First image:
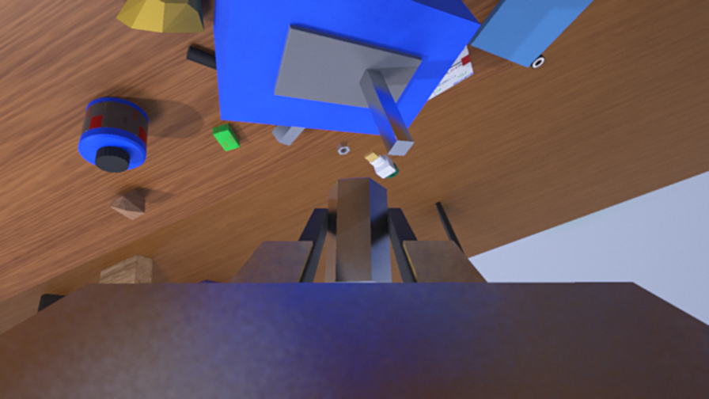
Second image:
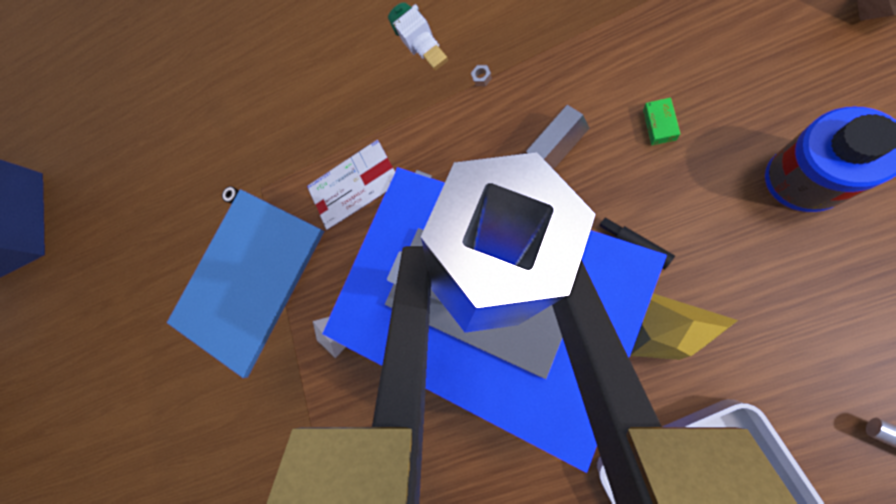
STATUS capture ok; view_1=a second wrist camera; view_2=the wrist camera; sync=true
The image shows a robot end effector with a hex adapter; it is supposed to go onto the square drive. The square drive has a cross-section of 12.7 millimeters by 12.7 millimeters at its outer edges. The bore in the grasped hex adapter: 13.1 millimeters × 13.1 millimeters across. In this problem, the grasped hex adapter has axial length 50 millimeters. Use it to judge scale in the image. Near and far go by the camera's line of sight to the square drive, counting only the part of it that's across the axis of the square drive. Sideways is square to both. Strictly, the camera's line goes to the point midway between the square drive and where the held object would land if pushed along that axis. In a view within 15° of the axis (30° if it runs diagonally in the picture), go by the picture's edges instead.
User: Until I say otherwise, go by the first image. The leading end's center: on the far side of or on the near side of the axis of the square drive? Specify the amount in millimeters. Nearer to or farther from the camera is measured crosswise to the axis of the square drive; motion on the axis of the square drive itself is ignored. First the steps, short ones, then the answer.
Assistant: The first image: leading end at [357, 190], square drive at [400, 148]
The second image: leading end at [483, 283], square drive at [406, 271]
Let g be the gap along the axis, d the offset away from the first image's camera, and s the offset to the right in the first image
s ≈ -31.4 mm
In the first image it looks 10.6 mm out along the axis: 0.83 g + 0.56 d + 0.05 s = 10.6
In the second image it looks -6.4 mm across the axis (down is positive): -0.75 d + 0.66 s = -6.4
Solving: g = 27.5 mm, d = -19.1 mm
Final answer: 19.1 mm to the near side

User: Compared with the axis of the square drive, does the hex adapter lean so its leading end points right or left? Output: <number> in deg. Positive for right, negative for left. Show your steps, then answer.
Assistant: Leading end at [357, 190]
30 mm back along its center line: [357, 245]
If it were straight, that would be at [373, 242]
The difference has a component of 16.5 px left
At about 2.06 px/mm, that's 16.5 / 2.06 = 8.0 mm
Its rear end leans asin(8.0 / 30) = 15° that way, so its leading end points right
Final answer: 15

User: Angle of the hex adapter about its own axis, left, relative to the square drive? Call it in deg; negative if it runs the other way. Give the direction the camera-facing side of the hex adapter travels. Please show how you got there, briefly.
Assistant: Across its leading end, its midline runs from [333, 186] to [380, 194]
Matched to the square drive, that would run from [333, 185] to [379, 195]
So it's rolled about 2° left
Final answer: 2
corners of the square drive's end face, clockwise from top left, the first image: [397, 140], [414, 142], [404, 155], [387, 154]
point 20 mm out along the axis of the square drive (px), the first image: [412, 174]
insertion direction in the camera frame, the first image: [-0.26, -0.84, 0.48]
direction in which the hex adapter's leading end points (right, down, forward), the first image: [0.00, -0.90, 0.44]
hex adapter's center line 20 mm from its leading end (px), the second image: [490, 267]
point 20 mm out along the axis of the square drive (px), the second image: [385, 261]
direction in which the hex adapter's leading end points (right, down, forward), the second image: [0.00, 0.28, 0.96]
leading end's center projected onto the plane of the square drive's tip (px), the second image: [497, 294]
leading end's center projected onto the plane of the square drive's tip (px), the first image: [344, 150]

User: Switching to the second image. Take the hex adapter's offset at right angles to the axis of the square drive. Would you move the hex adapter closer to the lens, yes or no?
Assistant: No

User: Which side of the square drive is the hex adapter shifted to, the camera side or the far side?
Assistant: The camera side, 35.6 mm.

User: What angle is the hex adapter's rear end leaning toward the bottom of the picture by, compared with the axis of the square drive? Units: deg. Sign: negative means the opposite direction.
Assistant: -11

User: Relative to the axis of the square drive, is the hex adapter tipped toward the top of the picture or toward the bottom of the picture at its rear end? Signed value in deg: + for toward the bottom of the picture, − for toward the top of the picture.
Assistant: -11
